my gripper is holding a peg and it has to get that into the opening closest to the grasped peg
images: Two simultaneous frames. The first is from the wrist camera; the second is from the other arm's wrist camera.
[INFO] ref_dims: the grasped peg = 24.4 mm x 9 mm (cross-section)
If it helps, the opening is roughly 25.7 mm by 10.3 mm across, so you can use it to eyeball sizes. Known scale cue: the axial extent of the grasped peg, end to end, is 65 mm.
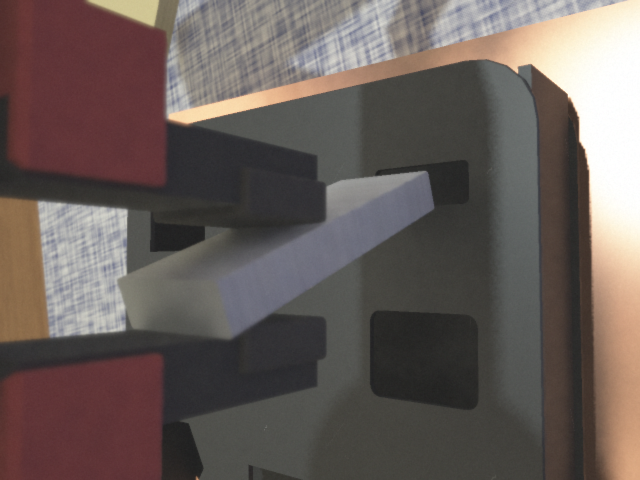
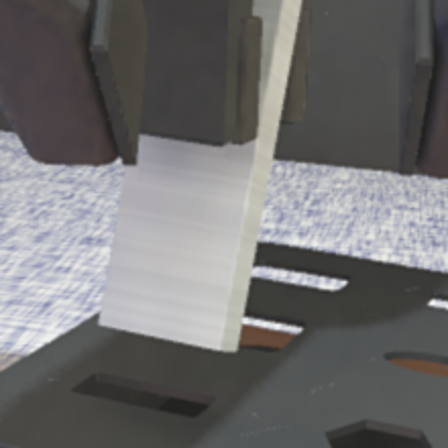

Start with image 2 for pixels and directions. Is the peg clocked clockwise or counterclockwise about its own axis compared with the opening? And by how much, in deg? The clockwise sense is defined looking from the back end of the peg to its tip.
0 degrees

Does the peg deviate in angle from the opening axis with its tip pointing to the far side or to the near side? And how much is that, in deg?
Near side, 19 degrees

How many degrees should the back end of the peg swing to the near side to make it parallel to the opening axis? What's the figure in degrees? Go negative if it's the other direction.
19

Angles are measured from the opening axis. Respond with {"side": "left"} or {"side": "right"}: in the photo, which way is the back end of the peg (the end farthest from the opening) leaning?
{"side": "right"}

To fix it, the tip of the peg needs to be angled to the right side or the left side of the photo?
It needs to be angled to the right side.

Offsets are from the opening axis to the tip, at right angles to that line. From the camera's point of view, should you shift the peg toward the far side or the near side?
The near side

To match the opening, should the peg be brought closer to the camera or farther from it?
Closer

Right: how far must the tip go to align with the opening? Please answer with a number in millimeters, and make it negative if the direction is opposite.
-4.3

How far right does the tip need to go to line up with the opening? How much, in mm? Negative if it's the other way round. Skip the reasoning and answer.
-4.3

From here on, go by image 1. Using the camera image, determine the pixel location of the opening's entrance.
(419, 185)

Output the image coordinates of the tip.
(384, 194)

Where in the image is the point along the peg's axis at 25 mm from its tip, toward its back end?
(322, 226)

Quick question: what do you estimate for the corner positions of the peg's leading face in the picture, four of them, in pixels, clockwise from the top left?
(338, 180), (427, 170), (434, 209), (346, 215)

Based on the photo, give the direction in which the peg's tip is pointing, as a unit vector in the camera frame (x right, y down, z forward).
[0.58, -0.32, 0.75]

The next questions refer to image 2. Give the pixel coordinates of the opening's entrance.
(144, 394)

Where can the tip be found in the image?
(167, 338)

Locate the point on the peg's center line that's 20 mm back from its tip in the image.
(187, 229)

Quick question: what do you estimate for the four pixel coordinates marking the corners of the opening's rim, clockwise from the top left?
(68, 391), (96, 371), (218, 397), (195, 418)

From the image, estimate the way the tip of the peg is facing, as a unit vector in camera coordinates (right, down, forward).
[-0.20, 0.97, 0.12]

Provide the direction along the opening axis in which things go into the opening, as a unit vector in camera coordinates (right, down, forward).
[-0.09, 0.89, 0.46]

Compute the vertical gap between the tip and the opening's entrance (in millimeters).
10.9 mm

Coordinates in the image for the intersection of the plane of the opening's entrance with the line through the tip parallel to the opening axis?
(167, 392)

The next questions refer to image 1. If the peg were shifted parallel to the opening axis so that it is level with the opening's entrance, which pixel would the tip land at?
(407, 198)

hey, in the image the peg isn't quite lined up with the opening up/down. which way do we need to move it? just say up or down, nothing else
up

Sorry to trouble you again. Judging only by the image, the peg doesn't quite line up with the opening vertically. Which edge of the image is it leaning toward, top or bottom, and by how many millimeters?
Bottom, 3.7 mm
